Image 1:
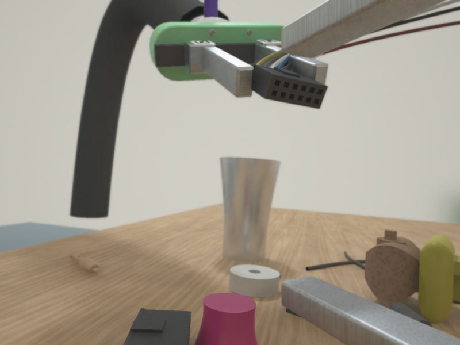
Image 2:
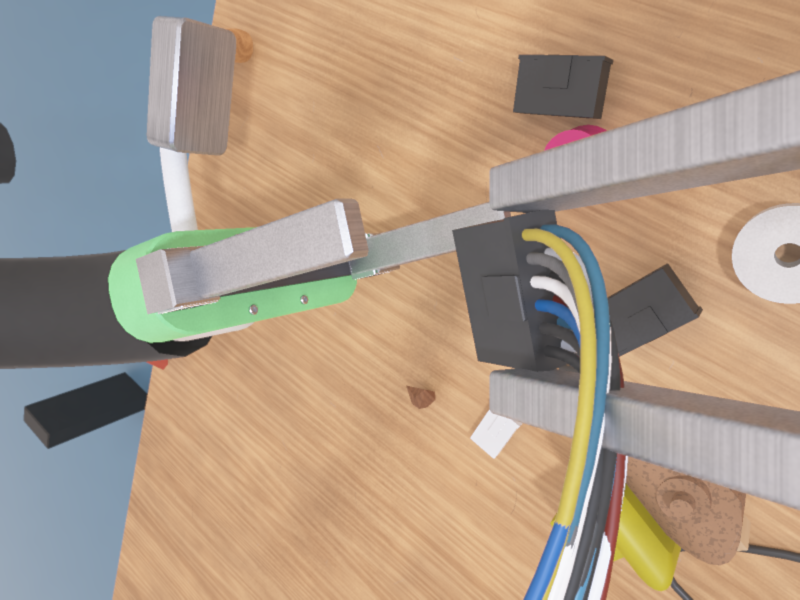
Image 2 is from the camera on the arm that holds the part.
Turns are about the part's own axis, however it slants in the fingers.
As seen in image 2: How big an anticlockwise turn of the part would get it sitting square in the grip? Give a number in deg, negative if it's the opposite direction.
-13

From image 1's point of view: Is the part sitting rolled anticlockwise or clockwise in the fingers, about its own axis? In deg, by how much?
clockwise, 13°
